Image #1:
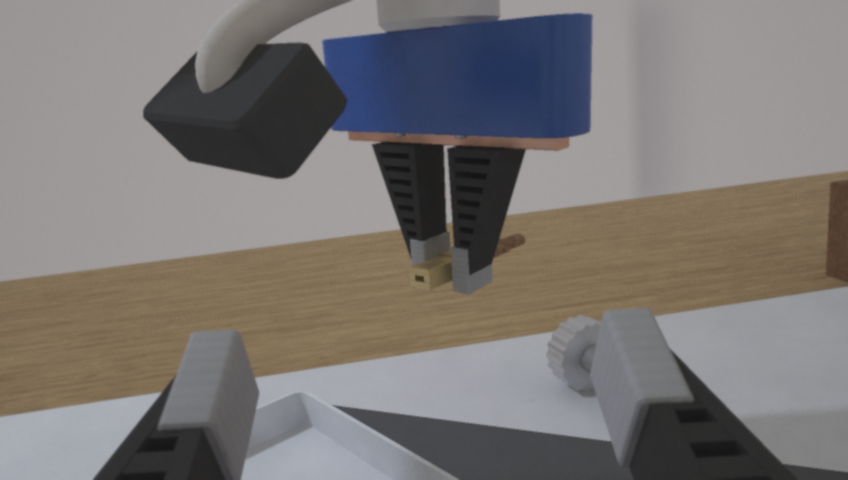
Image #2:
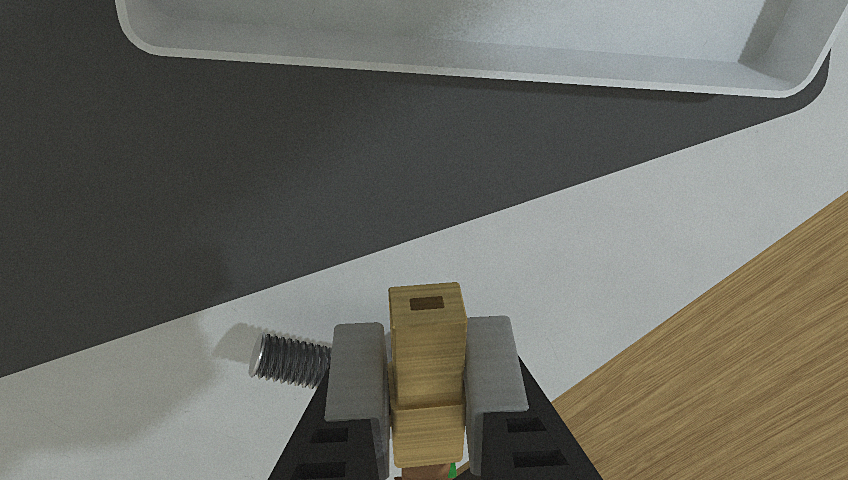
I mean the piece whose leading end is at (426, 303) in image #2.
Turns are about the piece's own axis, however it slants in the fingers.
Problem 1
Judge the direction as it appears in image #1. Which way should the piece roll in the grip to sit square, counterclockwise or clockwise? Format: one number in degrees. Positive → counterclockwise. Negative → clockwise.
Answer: -4
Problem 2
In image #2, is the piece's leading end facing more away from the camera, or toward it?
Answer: Toward
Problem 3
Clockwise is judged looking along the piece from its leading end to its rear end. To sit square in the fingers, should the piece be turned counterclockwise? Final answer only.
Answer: No
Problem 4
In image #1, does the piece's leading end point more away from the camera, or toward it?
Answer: Toward
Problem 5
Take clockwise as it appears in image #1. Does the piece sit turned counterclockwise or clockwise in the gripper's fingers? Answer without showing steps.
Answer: Counterclockwise
